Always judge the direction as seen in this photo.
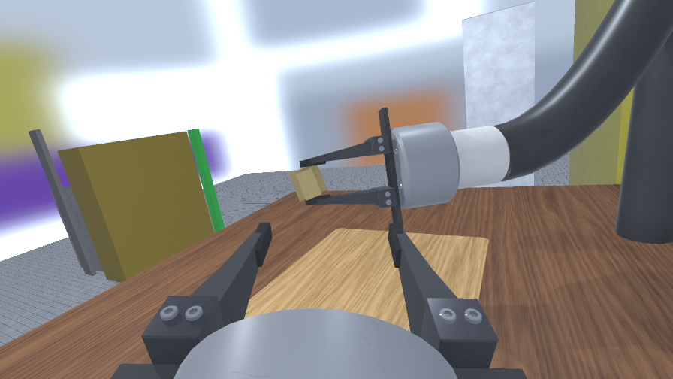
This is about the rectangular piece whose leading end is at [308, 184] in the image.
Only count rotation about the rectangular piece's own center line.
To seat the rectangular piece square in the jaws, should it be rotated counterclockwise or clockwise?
Clockwise
